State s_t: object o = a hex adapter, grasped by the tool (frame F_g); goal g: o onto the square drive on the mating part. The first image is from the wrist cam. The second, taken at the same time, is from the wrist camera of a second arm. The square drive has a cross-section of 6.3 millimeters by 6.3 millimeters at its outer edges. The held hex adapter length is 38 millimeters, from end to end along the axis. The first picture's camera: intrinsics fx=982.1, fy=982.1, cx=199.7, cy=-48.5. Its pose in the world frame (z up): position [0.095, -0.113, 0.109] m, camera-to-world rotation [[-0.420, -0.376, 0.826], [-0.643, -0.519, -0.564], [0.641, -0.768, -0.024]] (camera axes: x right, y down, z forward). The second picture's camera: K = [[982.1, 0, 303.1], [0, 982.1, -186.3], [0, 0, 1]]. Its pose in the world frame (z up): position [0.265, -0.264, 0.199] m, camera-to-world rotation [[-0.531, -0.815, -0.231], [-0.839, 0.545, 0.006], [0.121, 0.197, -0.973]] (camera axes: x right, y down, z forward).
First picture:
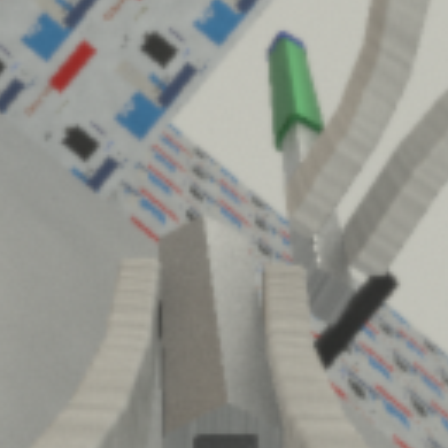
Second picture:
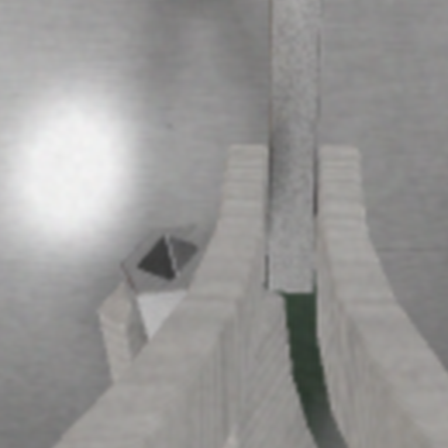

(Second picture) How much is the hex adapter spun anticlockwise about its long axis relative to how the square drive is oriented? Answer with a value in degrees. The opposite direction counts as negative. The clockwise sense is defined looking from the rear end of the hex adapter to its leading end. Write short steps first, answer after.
Across its leading end, its midline runs from (138, 292) to (195, 224)
Matched to the square drive, that would run from (159, 294) to (176, 222)
So it's rolled about 28° anticlockwise
=> 28
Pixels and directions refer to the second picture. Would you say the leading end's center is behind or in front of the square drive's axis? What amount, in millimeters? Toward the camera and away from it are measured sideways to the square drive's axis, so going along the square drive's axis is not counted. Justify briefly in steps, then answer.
The second picture: leading end at (168, 257), square drive at (291, 275)
The first picture: leading end at (201, 259), square drive at (325, 297)
Let g be the gap along the axis, d the offset away from the second picture's camera, and s the offset to the right in the second picture
s ≈ -17.3 mm
In the second picture it looks -2.0 mm out along the axis: 0.75 g - 0.66 d - 0.05 s = -2.0
In the first picture it looks -7.1 mm out along the axis: 0.43 g + 0.62 d + 0.65 s = -7.1
Solving: g = 1.3 mm, d = 5.8 mm
=> behind, 5.8 mm
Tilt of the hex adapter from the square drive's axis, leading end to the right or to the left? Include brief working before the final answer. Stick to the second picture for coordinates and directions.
Leading end at (168, 257)
10 mm back along its center line: (182, 310)
If it were straight, that would be at (169, 314)
The difference has a component of 12.6 px to the right
At about 6.92 px/mm, that's 12.6 / 6.92 = 1.8 mm
Its rear end leans asin(1.8 / 10) = 10° that way, so its leading end points to the left
=> left
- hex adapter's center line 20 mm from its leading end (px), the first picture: (212, 351)
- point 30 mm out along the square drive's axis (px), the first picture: (345, 421)
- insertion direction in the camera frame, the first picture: [0.05, -0.11, 0.99]
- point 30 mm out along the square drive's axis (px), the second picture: (288, 443)
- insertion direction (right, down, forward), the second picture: [0.02, -0.96, -0.29]
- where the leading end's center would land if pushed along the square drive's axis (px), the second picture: (167, 249)
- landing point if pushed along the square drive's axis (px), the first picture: (202, 255)
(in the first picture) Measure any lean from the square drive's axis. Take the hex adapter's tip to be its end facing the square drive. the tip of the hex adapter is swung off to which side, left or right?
left
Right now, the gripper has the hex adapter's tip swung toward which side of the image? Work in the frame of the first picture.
Left
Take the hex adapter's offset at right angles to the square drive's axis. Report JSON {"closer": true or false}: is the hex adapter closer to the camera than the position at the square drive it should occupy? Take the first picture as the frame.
{"closer": true}
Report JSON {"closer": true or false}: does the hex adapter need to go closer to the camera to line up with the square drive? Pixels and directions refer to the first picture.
{"closer": false}
